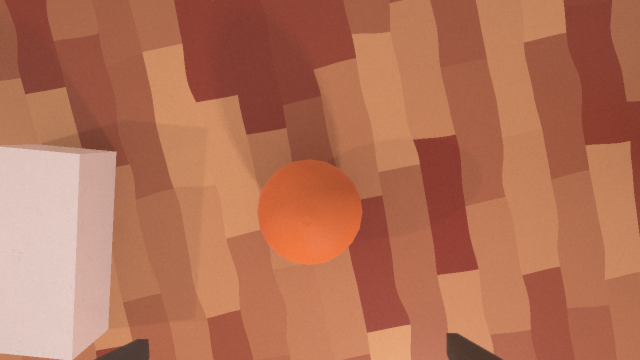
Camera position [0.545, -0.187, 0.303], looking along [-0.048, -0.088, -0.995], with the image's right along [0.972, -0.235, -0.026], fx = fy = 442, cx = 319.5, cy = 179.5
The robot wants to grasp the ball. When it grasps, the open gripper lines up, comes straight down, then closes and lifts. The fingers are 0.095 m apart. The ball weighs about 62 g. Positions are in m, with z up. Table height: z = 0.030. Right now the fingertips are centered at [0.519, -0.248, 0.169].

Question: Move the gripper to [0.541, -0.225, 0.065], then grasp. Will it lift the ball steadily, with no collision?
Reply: Yes

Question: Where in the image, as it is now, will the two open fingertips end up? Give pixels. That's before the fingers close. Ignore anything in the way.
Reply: [253, 209] and [427, 204]
